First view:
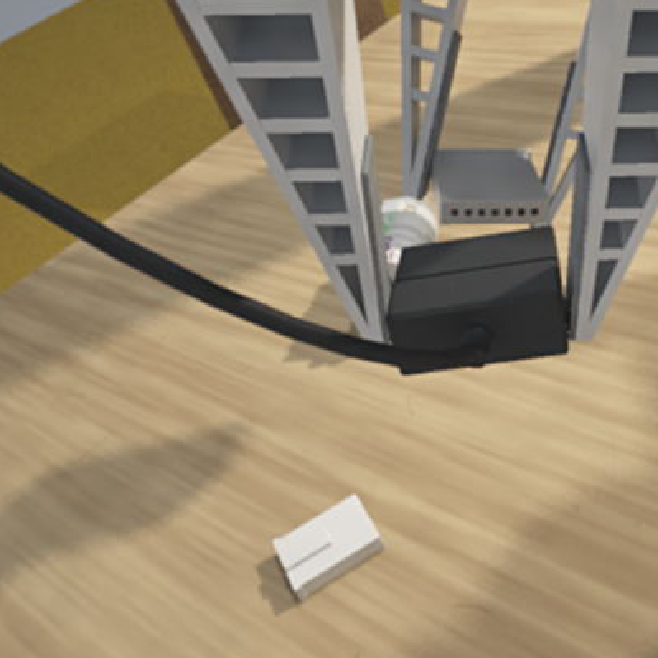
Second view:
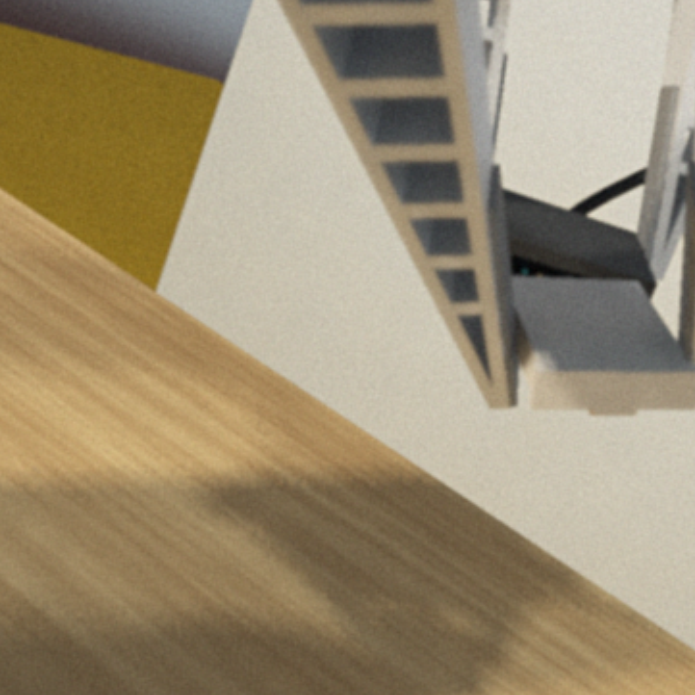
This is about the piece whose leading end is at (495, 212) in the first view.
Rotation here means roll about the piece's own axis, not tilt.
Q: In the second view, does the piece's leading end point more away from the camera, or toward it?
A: away
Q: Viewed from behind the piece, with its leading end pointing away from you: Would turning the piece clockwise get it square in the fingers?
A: no
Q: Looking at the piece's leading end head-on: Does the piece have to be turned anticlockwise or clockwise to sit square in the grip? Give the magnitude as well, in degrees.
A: 10 deg clockwise
